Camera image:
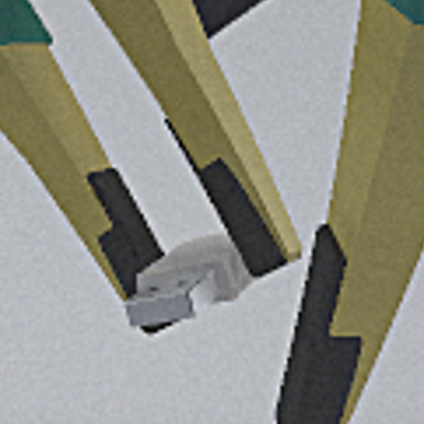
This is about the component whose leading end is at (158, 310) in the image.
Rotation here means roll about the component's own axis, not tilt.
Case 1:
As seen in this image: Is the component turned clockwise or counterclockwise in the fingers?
Clockwise
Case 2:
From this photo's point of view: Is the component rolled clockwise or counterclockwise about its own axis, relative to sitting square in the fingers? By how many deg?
Clockwise, 17°
